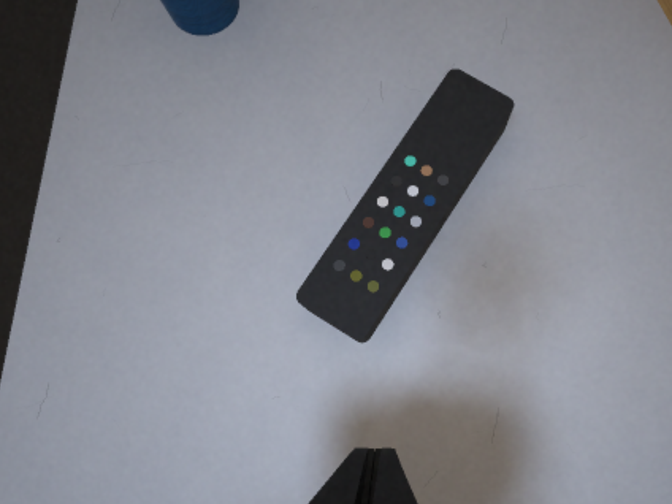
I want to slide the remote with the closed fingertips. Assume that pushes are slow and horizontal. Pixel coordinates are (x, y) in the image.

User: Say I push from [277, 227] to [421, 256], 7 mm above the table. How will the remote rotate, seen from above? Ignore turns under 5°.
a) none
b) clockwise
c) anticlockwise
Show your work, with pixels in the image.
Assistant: In the image, it goes mostly right.
The center of mass is at [409, 204].
The push's line passes below the center of mass.
Pushing right, below the center of mass, turns it counterclockwise.
Answer: c
